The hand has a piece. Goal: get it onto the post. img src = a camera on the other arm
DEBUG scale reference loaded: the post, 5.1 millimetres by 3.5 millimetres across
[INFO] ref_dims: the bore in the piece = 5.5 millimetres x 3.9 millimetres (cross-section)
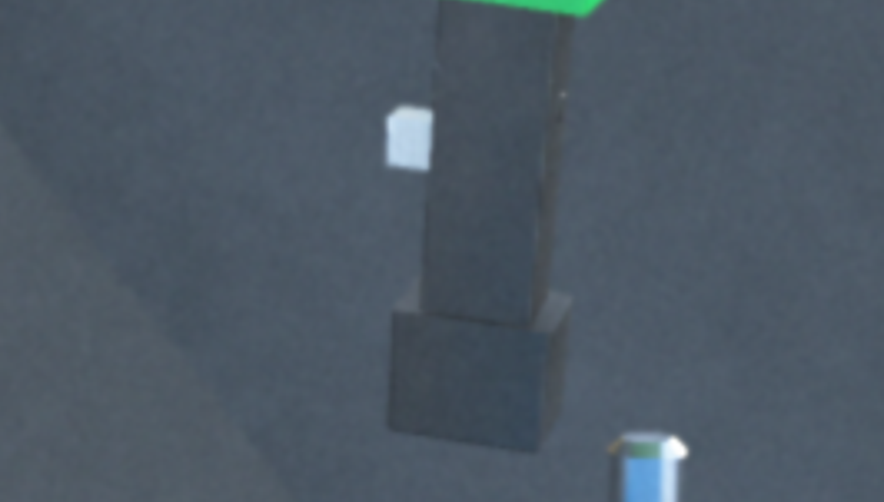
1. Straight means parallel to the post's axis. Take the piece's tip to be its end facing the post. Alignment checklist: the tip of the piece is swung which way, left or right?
left

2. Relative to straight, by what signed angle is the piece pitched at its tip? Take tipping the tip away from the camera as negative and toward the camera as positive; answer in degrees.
-3°

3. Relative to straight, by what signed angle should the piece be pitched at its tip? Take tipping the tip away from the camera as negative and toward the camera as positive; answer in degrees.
+3°

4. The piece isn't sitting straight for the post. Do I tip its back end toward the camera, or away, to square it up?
Away

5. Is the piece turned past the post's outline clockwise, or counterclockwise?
clockwise

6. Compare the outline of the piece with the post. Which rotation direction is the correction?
Counterclockwise

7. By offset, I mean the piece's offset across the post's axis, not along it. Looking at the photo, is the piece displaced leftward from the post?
Yes

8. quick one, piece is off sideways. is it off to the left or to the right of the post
to the left
